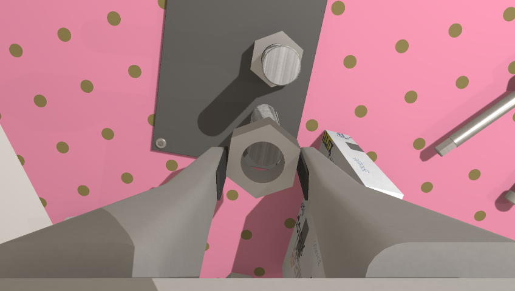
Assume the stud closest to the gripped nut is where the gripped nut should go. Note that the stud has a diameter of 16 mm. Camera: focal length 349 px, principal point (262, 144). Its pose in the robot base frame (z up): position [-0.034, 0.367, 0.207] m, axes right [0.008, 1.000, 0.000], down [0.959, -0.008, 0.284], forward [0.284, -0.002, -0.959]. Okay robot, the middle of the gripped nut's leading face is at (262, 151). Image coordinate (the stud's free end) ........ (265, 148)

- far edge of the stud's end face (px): (265, 165)
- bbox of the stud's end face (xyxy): [248, 132, 282, 165]
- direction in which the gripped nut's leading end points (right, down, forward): [0.00, -0.28, 0.96]
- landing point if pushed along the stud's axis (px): (262, 148)

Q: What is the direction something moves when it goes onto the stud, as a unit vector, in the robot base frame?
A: [0.00, 0.00, -1.00]

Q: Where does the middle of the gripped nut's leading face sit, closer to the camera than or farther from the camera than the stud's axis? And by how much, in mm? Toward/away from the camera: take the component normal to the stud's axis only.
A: 0.1 mm closer

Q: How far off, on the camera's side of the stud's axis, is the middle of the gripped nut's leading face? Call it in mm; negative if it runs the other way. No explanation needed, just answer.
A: +0.1

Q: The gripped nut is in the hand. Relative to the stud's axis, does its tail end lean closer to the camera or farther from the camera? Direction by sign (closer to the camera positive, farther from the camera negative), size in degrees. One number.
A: 0

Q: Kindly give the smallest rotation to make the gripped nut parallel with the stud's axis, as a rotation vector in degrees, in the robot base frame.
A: [0, 0, 0]

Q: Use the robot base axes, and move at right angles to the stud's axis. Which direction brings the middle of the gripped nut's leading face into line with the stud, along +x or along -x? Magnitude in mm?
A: 0.1 mm +x
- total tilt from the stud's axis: 0°
